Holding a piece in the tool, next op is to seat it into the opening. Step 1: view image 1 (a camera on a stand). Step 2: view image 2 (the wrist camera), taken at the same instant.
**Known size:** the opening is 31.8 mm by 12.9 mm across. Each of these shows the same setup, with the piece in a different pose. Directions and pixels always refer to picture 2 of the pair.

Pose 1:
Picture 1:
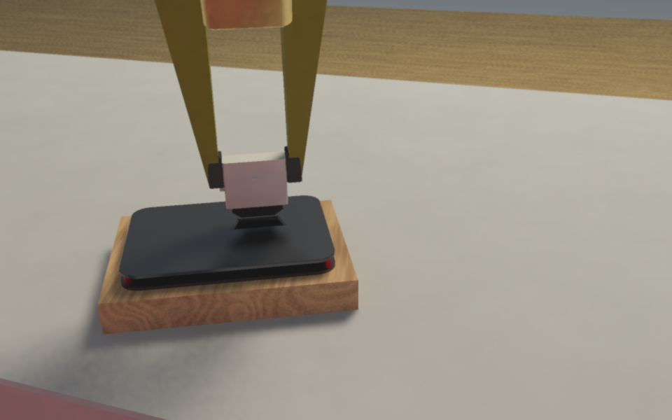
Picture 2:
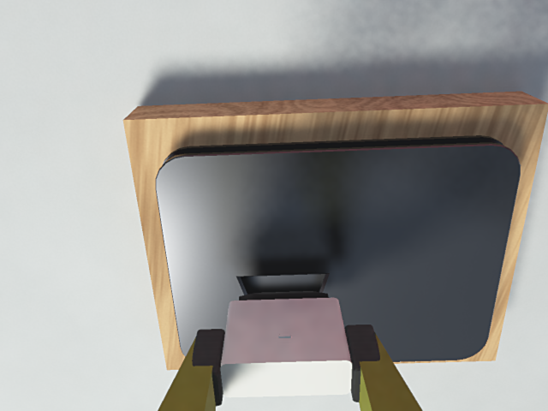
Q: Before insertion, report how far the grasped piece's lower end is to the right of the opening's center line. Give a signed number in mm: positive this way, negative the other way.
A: 0.0

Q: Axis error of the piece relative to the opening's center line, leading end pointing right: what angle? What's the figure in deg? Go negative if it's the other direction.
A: 0
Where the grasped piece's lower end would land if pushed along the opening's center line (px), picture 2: [283, 291]
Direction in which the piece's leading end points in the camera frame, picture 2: [0.00, -0.43, 0.91]
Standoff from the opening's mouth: 5.9 mm

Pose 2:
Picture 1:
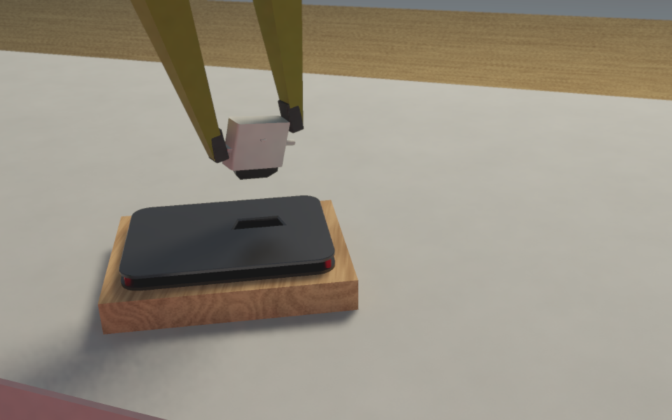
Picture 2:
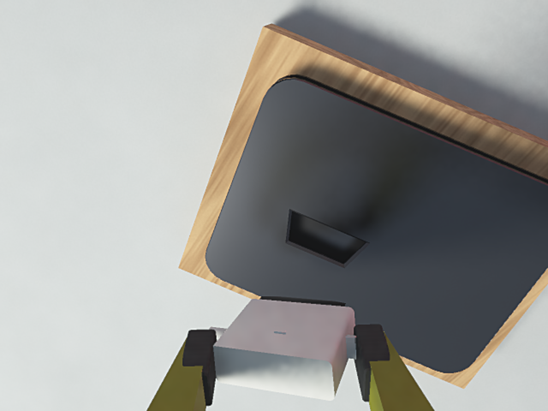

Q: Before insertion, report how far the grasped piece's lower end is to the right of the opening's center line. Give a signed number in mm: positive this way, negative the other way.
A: -1.6

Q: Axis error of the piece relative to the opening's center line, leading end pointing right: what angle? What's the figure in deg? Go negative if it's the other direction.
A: 12
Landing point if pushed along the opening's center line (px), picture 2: [313, 271]
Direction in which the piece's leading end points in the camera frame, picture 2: [0.36, -0.30, 0.88]
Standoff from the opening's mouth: 25.4 mm
